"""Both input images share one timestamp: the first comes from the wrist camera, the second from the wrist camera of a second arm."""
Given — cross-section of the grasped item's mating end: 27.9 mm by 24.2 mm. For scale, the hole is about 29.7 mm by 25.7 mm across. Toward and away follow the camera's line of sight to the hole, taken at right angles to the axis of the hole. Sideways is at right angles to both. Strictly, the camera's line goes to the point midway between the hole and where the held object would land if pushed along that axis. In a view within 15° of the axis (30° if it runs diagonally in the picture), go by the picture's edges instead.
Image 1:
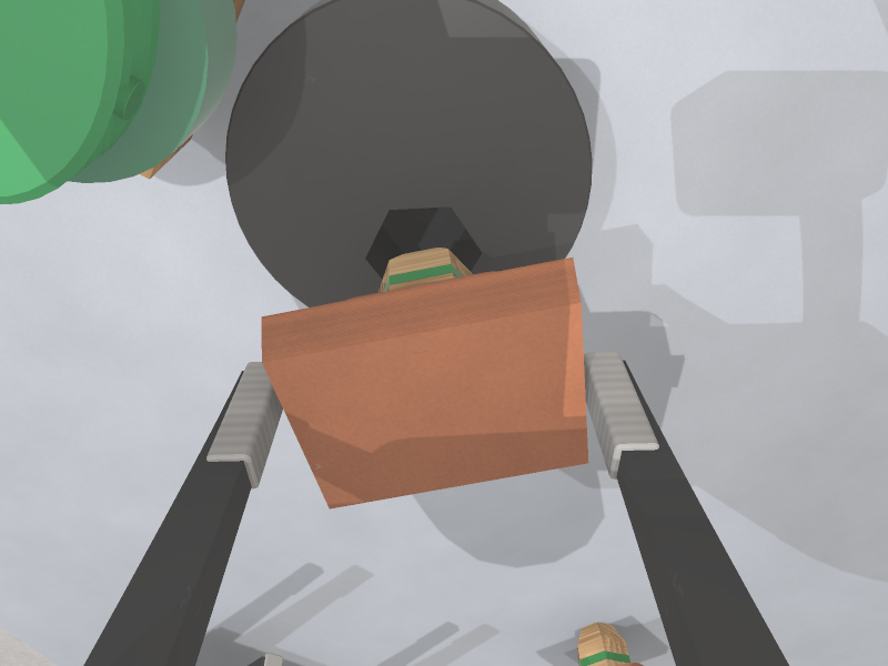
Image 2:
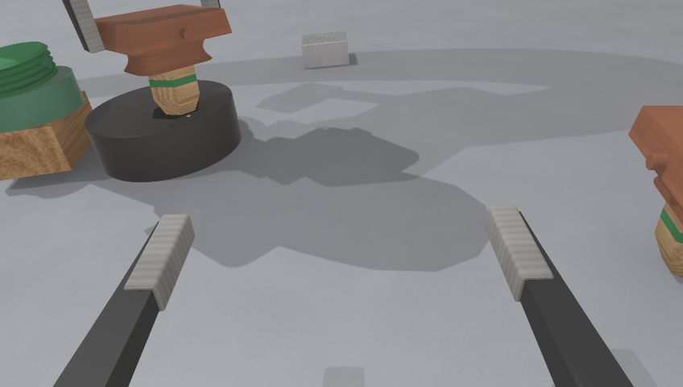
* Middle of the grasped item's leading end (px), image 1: x=426, y=277
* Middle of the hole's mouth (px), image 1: x=423, y=255
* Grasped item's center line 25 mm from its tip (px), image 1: x=432, y=334
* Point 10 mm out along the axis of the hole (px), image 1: x=422, y=275
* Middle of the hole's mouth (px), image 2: x=176, y=109
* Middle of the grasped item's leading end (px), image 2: x=180, y=109
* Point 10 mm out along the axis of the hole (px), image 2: x=170, y=93
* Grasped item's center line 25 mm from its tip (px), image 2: x=170, y=66
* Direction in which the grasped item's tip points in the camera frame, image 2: [0.04, 0.86, 0.51]
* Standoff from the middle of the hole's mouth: 1.3 mm
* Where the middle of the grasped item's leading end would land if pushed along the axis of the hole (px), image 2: x=181, y=111
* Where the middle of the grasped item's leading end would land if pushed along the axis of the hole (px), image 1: x=426, y=274
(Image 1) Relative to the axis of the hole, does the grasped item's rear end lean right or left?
Right
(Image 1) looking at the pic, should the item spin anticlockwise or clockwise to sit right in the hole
clockwise
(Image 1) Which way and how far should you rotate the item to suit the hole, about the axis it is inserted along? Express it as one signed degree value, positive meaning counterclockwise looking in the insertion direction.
-7.2°
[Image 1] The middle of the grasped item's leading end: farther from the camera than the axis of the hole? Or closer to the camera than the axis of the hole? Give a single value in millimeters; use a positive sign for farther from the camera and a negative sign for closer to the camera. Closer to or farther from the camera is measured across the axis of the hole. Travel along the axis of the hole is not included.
5.6
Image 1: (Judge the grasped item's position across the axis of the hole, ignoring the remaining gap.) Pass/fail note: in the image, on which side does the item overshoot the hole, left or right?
Right
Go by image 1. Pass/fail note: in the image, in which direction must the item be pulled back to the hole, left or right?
Left
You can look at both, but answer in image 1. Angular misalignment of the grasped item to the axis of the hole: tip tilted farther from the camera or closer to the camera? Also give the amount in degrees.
0.5° farther
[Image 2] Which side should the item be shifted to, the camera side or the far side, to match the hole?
The far side, 5.1 mm.
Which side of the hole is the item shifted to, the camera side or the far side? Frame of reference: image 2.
The camera side, 5.1 mm.
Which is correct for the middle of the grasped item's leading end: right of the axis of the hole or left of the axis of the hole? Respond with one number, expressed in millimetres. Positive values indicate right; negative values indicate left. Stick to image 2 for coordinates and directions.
2.4
